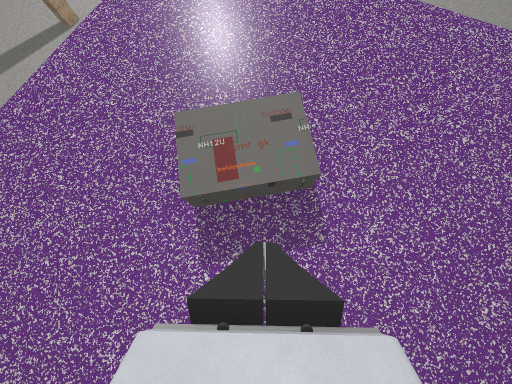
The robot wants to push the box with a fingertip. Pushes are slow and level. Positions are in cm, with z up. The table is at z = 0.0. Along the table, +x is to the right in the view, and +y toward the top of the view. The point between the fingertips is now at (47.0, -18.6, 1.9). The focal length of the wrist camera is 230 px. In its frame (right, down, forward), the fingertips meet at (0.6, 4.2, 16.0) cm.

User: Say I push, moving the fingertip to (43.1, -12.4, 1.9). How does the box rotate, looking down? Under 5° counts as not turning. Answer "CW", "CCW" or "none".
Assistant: CW

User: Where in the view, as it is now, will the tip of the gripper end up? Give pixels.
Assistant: (213, 169)

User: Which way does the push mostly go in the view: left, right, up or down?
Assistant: up
